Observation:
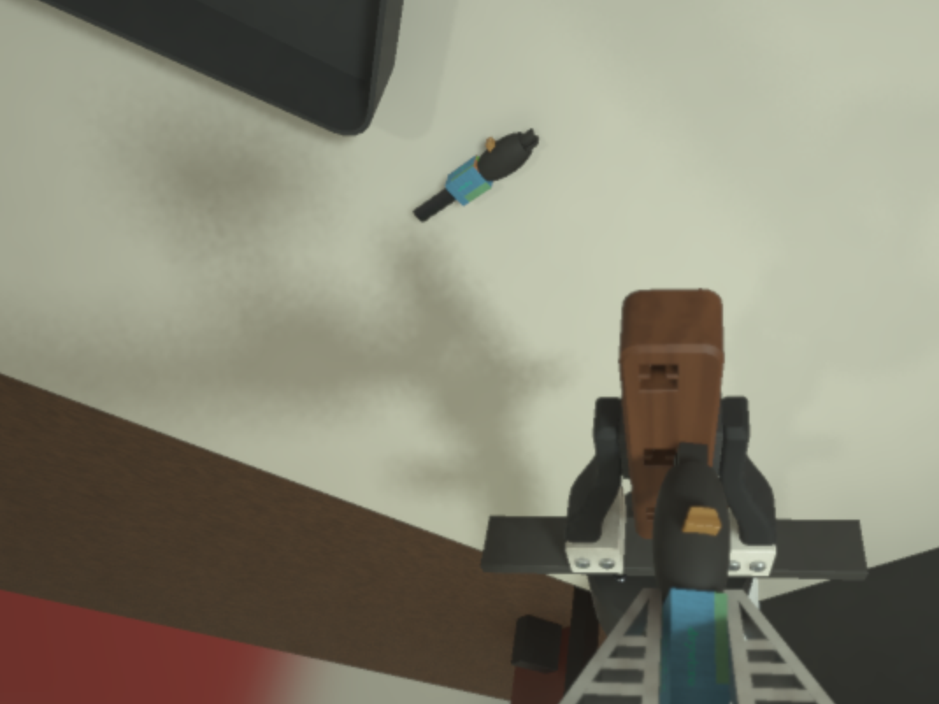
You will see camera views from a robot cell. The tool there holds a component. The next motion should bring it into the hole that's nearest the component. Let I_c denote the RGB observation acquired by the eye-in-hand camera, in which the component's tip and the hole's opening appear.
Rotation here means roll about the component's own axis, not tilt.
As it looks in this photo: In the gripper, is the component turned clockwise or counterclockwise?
clockwise
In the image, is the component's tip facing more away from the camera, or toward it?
away
